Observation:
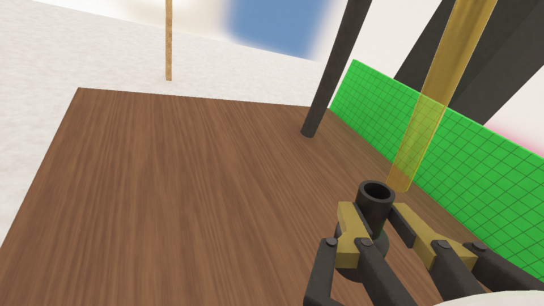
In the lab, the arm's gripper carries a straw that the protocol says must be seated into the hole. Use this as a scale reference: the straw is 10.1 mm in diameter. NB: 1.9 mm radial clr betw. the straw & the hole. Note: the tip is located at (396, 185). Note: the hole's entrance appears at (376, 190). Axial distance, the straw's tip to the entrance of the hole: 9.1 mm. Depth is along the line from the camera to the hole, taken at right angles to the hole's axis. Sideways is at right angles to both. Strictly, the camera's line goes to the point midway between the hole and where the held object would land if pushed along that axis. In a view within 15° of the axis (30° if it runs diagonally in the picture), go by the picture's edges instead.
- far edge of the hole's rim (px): (379, 184)
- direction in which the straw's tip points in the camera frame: [0.01, 0.83, 0.56]
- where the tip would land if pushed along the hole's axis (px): (391, 198)
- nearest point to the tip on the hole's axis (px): (381, 177)
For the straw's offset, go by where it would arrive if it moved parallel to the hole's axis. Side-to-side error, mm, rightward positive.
7.8 mm
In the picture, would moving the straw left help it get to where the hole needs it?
Yes
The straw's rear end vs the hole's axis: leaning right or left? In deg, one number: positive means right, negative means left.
1
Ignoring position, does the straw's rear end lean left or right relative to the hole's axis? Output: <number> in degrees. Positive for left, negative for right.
-1
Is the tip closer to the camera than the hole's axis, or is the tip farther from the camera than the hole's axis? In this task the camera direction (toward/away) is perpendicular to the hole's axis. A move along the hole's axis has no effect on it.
closer
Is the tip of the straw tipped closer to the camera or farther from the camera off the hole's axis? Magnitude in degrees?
farther, 2°
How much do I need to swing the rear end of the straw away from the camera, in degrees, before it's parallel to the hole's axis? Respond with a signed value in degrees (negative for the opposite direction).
2
